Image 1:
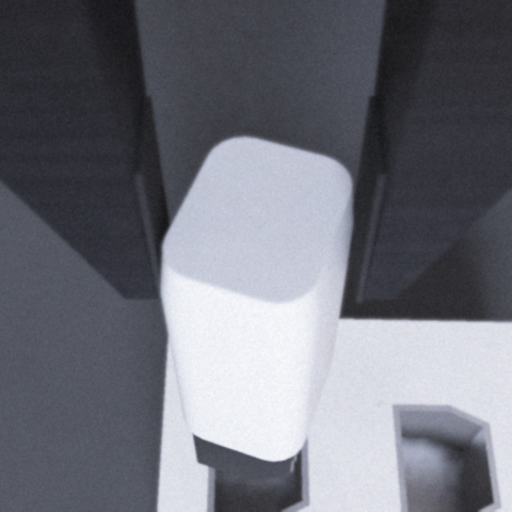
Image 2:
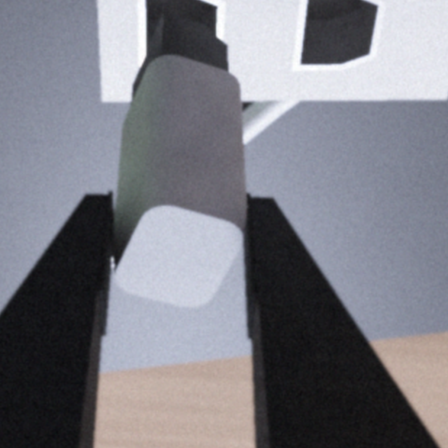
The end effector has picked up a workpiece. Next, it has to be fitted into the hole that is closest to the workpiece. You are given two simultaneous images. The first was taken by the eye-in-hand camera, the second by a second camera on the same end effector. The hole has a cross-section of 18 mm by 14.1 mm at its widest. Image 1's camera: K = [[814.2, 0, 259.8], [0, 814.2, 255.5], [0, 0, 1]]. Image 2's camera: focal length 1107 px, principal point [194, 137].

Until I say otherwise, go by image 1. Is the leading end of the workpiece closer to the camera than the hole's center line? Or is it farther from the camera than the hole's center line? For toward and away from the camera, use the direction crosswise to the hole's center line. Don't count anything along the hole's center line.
farther

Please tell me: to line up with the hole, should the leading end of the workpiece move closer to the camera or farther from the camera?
closer

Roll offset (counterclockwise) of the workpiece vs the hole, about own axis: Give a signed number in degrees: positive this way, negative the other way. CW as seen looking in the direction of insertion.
-19.5

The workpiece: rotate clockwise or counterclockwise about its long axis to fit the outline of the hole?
counterclockwise

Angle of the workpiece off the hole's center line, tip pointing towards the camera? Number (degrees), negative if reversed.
5.2

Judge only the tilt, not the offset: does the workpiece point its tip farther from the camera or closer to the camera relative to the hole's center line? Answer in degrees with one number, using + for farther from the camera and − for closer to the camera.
-5.2
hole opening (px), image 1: [258, 461]
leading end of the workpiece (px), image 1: [260, 426]
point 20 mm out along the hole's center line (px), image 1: [263, 421]
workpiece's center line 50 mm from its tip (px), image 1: [260, 225]
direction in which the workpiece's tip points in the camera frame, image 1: [0.00, 0.58, 0.81]
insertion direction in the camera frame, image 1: [-0.04, 0.50, 0.87]
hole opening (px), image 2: [181, 31]
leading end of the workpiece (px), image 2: [181, 59]
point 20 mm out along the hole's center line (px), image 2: [184, 101]
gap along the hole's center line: 11.0 mm
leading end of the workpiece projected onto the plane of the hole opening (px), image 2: [180, 21]
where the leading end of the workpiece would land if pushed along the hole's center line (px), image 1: [257, 447]

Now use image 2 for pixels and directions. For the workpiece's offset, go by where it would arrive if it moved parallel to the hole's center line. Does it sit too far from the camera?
No.
